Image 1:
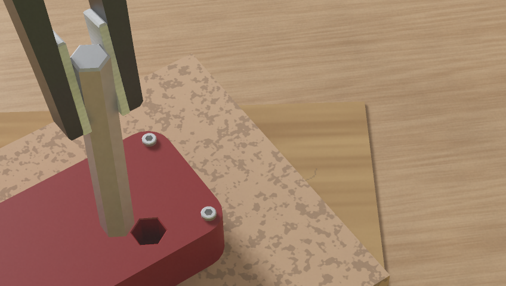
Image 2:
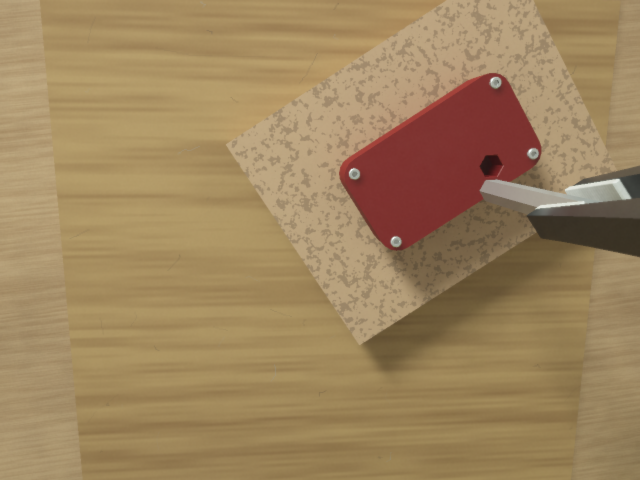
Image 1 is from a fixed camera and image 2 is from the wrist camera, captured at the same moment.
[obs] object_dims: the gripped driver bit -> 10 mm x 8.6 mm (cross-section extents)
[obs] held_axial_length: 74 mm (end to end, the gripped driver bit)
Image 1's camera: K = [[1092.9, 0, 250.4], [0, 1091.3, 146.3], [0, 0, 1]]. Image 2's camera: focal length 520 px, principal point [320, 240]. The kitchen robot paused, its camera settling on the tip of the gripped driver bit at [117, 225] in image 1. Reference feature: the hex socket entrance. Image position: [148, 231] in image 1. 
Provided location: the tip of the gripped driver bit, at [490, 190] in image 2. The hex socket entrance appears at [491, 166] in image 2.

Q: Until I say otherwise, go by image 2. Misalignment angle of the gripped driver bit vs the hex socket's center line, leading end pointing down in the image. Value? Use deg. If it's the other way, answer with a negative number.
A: -1

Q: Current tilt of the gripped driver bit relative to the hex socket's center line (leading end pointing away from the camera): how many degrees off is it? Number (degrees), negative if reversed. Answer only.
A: -1

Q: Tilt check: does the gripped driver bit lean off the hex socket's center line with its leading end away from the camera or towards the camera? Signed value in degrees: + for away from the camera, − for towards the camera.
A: -1

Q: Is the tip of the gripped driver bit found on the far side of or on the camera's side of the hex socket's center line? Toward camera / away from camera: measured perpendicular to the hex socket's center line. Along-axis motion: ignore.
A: camera's side

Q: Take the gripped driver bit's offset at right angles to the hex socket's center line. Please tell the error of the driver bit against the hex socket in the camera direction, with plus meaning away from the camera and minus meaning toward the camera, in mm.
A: -5.8 mm

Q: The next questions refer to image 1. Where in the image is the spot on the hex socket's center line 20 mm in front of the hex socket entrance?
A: [142, 193]

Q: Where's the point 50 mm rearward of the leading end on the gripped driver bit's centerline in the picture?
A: [99, 118]

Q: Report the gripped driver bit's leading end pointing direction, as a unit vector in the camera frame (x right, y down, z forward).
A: [-0.01, 0.60, 0.80]

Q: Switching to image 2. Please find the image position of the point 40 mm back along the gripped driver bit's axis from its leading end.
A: [540, 203]

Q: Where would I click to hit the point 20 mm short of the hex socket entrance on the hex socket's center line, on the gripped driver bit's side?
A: [511, 168]

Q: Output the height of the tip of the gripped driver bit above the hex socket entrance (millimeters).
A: 17.1 mm

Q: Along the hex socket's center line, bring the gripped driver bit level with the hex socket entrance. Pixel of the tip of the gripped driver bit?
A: [474, 186]

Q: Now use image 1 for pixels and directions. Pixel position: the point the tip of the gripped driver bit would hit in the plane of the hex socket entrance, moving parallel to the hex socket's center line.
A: [123, 257]

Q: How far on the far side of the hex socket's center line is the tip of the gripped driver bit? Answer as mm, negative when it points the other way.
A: -7.7

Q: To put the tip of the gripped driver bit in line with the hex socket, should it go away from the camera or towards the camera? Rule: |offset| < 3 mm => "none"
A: away
